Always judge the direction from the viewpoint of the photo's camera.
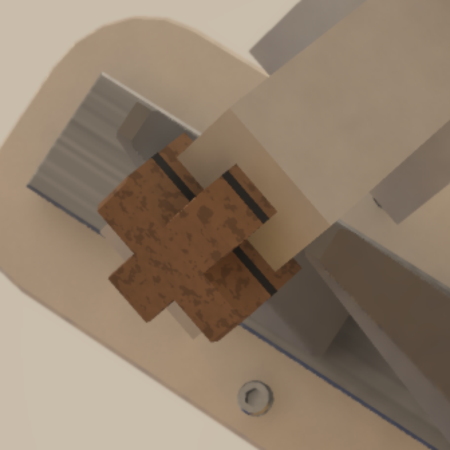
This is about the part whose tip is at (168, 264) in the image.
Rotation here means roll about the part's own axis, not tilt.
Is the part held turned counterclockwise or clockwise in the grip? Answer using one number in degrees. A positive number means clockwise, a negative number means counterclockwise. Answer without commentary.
26
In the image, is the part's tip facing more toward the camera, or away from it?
Toward
